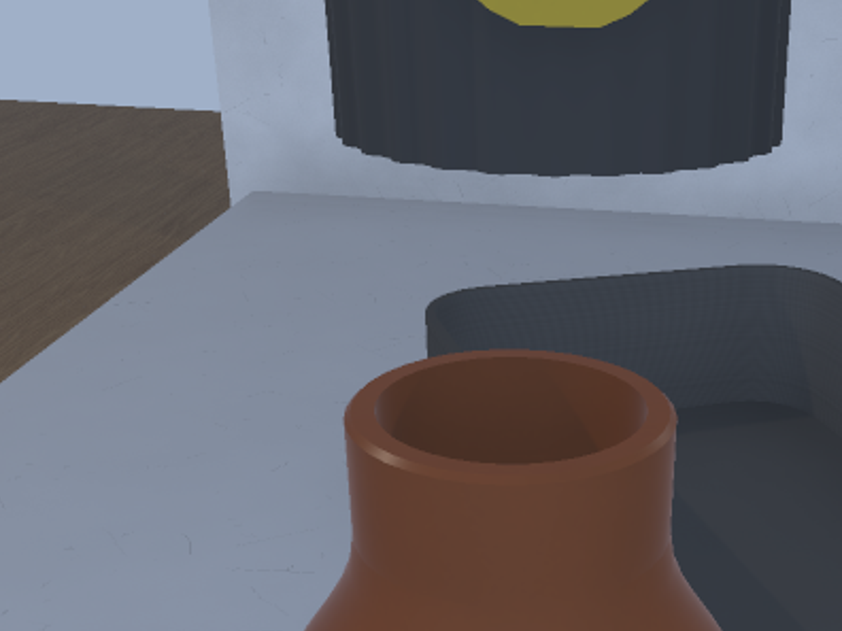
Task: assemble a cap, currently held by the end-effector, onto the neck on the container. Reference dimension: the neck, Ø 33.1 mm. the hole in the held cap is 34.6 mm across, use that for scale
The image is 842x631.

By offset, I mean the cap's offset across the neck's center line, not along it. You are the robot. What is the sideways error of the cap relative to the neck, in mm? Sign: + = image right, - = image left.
+4.6 mm
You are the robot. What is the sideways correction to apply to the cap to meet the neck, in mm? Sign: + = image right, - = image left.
-4.6 mm
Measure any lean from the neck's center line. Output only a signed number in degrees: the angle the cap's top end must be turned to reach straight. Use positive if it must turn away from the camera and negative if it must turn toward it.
-2
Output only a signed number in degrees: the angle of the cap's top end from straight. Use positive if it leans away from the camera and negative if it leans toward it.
2
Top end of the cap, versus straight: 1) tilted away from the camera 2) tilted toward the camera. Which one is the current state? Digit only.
1
